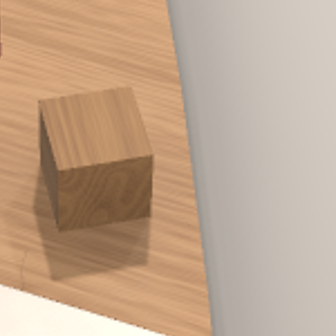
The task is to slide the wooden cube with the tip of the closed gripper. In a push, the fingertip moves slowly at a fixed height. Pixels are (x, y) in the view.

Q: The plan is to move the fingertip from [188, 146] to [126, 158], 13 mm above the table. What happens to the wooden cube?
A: It slides along with almost no turn.

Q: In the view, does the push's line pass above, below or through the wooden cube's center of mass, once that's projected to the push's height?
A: Through it

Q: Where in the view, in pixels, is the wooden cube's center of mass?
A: [95, 158]

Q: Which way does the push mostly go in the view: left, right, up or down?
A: left
